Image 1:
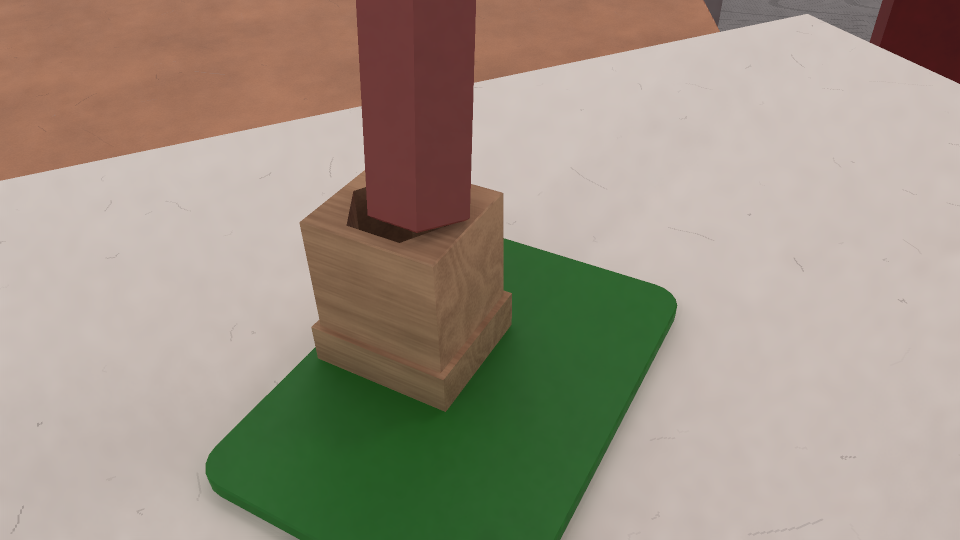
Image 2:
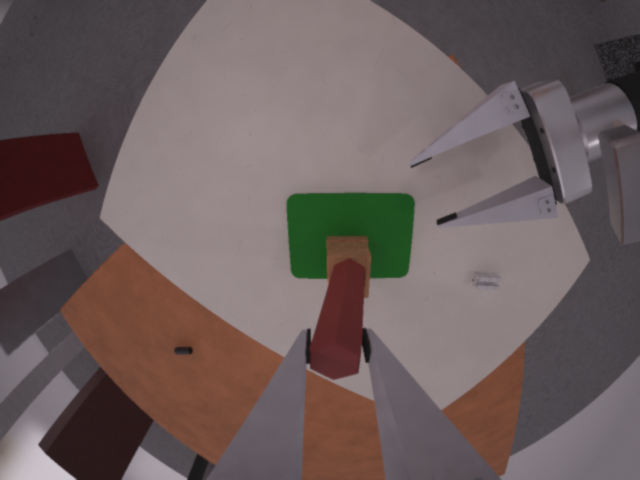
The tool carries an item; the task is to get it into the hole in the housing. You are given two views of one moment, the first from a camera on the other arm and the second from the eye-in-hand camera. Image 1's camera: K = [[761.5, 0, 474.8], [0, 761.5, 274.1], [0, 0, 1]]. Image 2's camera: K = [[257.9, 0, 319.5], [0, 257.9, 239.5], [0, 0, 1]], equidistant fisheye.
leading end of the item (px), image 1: (420,206)
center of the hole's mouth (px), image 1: (403,206)
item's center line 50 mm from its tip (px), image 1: (418,20)
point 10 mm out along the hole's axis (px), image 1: (400,175)
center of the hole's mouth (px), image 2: (348,278)
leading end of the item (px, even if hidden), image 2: (349,273)
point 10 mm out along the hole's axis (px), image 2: (349,283)
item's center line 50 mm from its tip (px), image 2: (344,304)
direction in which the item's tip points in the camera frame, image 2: [0.17, -0.33, 0.93]
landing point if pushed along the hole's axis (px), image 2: (349,272)
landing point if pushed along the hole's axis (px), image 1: (421,211)
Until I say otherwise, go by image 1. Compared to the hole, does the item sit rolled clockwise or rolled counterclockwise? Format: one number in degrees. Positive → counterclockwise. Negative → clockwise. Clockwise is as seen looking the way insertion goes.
-1
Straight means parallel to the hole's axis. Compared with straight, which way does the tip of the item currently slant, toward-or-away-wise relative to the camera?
Toward the camera
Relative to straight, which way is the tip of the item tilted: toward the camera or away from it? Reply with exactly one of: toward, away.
toward
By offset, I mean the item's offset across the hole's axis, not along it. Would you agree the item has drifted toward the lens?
Yes
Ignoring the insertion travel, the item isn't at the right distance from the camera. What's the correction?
Move it farther from the camera.
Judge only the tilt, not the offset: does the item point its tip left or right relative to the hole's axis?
left
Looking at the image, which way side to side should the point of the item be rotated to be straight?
Right
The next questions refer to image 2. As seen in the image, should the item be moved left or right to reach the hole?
Left
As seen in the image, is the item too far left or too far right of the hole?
Too far right
